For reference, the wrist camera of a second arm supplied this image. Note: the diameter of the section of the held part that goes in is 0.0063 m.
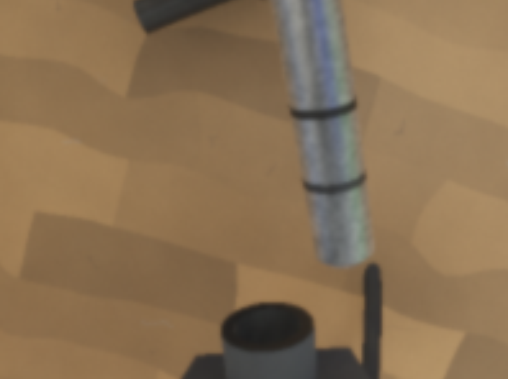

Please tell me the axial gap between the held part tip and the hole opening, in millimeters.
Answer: 6.0
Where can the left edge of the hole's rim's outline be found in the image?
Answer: [234, 327]
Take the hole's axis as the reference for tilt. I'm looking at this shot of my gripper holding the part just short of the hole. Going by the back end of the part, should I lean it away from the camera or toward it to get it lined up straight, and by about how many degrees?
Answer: Away from the camera, 4°
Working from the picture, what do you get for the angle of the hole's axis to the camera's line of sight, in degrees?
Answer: 58
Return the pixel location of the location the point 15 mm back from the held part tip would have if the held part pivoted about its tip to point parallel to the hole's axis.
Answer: [340, 118]
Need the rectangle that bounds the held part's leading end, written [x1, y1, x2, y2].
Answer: [324, 246, 366, 268]
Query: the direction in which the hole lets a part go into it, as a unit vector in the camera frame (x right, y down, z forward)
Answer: [0.07, 0.89, 0.45]
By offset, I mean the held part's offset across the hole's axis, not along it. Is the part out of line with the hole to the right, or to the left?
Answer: right
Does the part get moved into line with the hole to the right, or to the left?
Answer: left
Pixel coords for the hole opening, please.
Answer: [267, 325]
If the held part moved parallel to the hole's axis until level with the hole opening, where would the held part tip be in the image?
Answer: [346, 306]
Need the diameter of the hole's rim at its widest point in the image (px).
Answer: 66
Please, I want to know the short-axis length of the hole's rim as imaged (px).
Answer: 35
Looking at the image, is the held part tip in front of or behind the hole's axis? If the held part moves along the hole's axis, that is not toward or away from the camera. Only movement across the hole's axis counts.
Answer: Behind
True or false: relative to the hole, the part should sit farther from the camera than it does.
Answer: False
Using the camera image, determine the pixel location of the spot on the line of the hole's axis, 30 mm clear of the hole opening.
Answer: [241, 36]
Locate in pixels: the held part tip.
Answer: [345, 257]
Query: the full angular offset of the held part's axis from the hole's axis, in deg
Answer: 7
